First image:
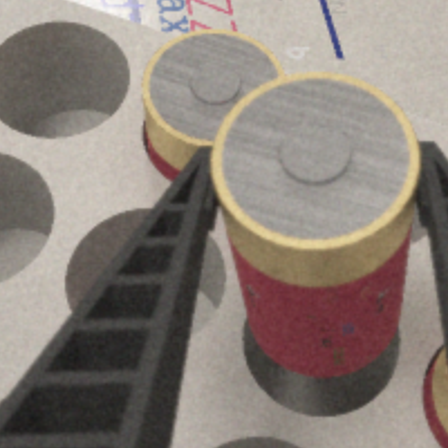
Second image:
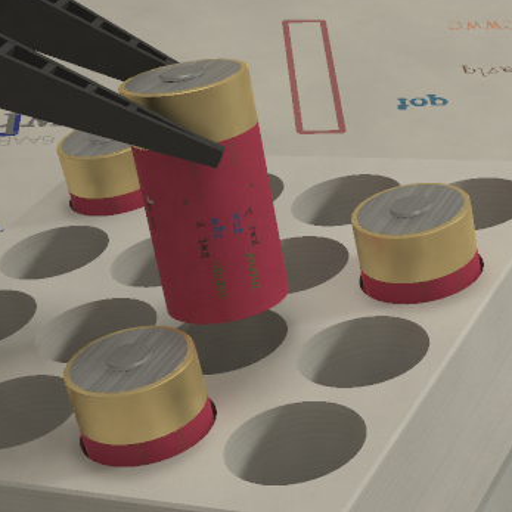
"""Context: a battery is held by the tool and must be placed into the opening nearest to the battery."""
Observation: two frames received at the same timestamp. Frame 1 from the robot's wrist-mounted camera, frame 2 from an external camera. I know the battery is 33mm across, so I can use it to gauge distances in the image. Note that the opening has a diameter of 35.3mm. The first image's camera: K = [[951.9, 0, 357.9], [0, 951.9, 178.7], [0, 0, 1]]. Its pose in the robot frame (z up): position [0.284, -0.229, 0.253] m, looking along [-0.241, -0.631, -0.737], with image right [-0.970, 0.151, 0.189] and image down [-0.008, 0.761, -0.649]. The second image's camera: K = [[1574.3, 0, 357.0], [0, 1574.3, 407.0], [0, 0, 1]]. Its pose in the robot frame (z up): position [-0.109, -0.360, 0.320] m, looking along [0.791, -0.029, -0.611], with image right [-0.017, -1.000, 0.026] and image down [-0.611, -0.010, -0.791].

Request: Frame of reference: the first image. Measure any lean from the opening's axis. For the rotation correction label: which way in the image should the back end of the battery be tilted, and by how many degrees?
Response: Right, 6.8°
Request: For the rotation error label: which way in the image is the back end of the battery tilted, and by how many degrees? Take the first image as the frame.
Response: Left, 6.8°
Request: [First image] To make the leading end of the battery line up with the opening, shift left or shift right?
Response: Right
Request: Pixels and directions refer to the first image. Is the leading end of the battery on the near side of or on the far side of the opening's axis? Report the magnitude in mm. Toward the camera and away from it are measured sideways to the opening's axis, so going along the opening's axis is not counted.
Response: Far side, 3.4 mm
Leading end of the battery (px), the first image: (324, 302)
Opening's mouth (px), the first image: (322, 338)
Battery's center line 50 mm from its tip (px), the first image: (317, 188)
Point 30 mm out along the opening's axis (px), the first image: (337, 285)
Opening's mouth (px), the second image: (223, 339)
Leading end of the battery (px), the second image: (228, 299)
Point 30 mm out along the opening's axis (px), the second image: (199, 241)
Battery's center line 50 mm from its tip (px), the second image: (191, 118)
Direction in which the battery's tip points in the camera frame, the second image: [0.15, 0.89, 0.43]
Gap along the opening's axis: 11.6 mm
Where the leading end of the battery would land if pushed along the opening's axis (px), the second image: (237, 337)
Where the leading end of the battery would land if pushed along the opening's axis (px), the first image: (319, 322)
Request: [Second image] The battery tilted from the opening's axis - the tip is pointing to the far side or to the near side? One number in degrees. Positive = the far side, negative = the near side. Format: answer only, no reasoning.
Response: -6.5
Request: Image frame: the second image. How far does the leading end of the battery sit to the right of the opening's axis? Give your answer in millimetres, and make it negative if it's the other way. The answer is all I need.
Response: +3.7
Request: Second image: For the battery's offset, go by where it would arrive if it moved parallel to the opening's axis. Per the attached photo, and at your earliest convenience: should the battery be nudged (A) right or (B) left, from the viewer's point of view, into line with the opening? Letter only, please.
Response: B
